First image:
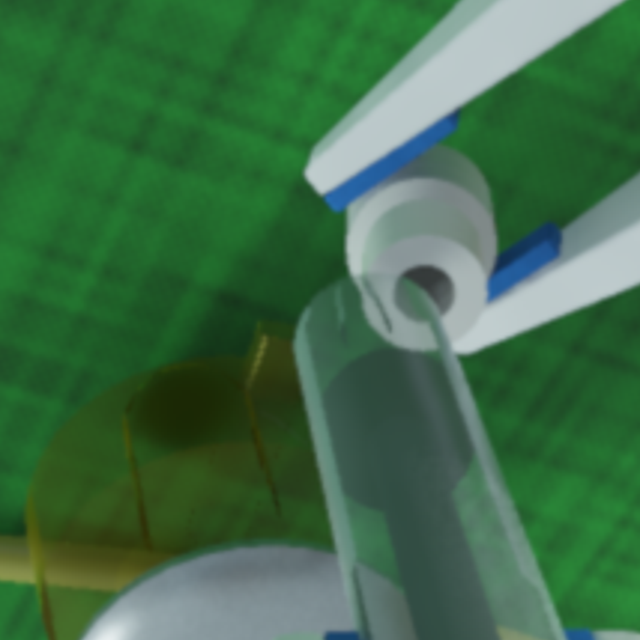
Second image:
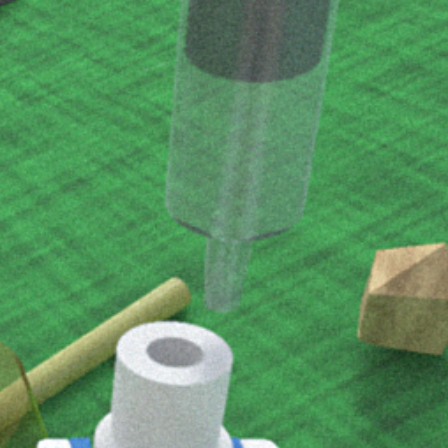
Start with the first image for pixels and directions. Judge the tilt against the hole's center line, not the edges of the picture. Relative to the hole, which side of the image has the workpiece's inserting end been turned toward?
Left

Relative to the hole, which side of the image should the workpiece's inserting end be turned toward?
Right

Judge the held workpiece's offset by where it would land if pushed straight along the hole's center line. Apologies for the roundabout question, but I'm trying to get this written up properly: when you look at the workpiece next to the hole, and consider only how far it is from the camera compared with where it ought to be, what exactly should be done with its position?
Move it farther from the camera

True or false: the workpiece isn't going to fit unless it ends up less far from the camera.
False

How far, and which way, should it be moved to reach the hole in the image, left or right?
6 mm right

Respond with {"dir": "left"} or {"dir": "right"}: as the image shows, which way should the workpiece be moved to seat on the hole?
{"dir": "right"}

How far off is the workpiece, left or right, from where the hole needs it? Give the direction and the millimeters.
6 mm left
